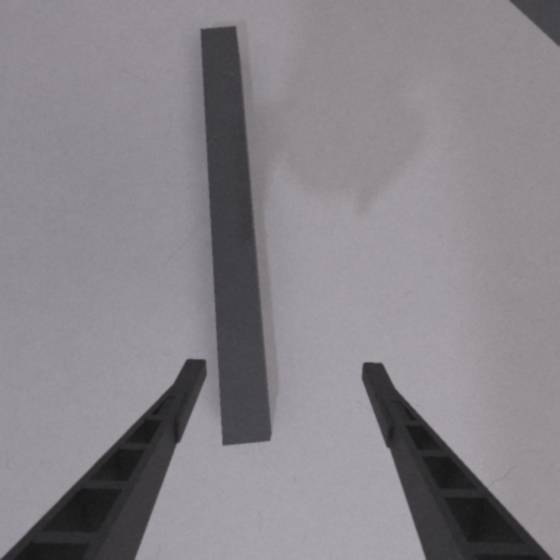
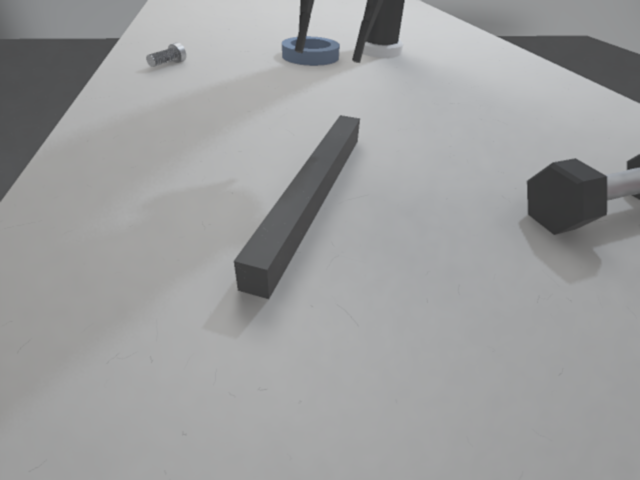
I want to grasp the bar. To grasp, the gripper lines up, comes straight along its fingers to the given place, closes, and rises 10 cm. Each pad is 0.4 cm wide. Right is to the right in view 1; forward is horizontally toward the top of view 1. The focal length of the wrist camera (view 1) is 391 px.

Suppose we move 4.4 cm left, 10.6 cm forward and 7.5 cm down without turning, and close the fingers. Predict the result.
It's held firmly, and lifts cleanly.

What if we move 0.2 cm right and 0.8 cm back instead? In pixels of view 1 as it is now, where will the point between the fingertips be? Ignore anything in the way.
[290, 391]

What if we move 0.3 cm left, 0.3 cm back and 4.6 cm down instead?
[278, 378]

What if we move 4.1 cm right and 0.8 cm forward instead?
[396, 346]

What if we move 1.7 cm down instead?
[284, 370]

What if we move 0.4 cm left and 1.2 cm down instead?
[275, 370]

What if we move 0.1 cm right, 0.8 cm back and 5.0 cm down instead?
[285, 389]

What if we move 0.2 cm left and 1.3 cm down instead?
[277, 369]

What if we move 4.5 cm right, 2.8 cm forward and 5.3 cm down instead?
[371, 316]
